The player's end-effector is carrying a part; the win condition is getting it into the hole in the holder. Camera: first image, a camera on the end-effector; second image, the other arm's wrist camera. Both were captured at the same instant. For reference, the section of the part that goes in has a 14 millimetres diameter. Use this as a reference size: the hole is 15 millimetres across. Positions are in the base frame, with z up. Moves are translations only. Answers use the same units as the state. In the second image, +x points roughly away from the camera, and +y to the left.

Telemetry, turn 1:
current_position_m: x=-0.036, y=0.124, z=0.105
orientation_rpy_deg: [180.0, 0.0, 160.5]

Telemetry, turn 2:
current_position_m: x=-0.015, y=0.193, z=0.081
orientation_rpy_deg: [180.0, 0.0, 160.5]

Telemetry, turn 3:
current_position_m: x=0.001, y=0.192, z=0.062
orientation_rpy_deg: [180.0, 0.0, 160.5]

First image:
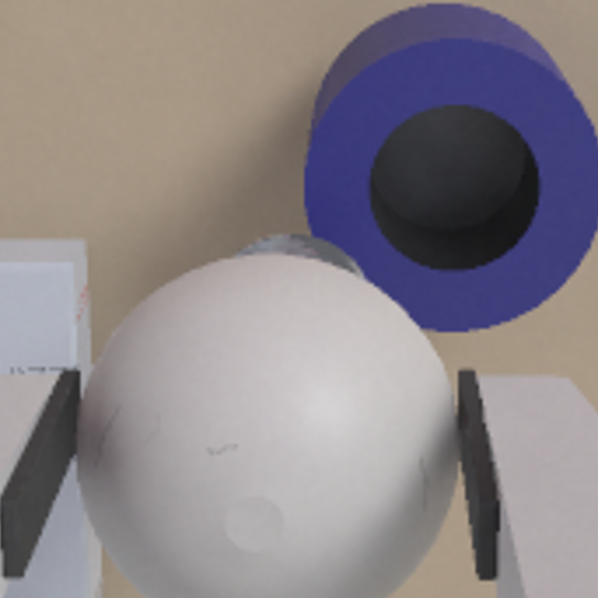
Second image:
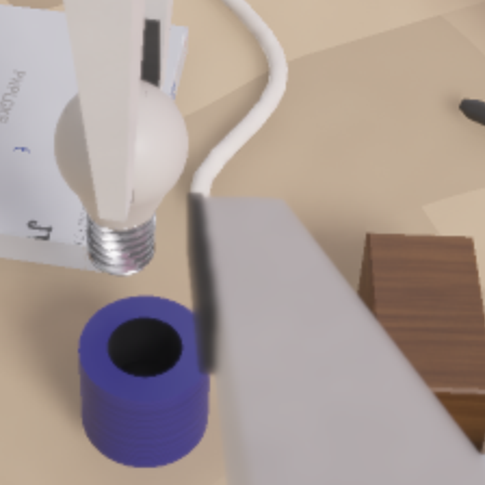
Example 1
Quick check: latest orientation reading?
[180.0, 0.0, 160.5]
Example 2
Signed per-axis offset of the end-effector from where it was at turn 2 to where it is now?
x=0.016, y=-0.001, z=-0.019
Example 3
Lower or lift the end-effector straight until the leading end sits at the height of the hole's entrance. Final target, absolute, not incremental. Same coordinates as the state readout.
x=0.001, y=0.192, z=0.051
